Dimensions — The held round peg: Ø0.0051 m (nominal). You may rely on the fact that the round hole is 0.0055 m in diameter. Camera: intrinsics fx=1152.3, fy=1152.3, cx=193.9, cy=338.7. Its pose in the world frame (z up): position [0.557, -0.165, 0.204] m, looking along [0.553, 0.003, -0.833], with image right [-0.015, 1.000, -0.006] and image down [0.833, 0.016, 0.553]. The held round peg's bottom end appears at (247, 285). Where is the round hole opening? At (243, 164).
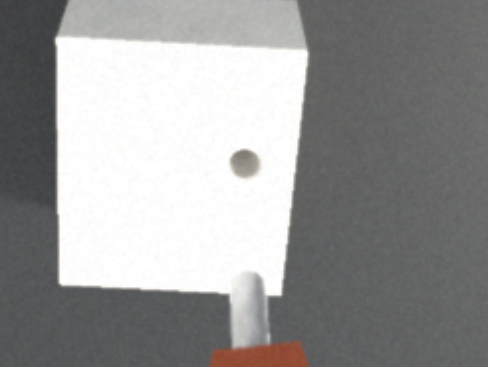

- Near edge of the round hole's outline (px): (243, 149)
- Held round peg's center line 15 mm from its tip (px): (250, 342)
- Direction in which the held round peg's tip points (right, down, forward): [0.01, -0.55, 0.83]
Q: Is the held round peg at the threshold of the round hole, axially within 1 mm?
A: No
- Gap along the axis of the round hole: 0.034 m
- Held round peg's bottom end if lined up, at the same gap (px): (250, 265)
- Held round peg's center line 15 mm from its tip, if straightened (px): (251, 342)
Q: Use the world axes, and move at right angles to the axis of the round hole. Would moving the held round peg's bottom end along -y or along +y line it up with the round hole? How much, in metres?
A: 0.000 m
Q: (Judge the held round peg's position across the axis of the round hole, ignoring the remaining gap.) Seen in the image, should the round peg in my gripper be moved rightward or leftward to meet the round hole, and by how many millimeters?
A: Rightward, 1 mm
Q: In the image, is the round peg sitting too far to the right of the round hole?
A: No
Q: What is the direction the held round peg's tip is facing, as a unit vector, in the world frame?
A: [0.00, 0.00, -1.00]
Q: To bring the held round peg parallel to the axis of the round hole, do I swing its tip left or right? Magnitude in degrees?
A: 0°
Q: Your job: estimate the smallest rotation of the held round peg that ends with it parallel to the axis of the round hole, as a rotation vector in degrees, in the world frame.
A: [0, 0, 0]
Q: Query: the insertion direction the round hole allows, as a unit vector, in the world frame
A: [0.00, 0.00, -1.00]
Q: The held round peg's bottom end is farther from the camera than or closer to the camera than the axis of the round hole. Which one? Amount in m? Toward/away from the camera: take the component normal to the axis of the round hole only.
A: Farther, 0.003 m
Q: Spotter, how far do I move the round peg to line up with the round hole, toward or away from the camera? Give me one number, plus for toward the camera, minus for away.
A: +3 mm
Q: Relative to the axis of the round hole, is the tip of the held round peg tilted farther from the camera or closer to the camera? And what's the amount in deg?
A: 0°
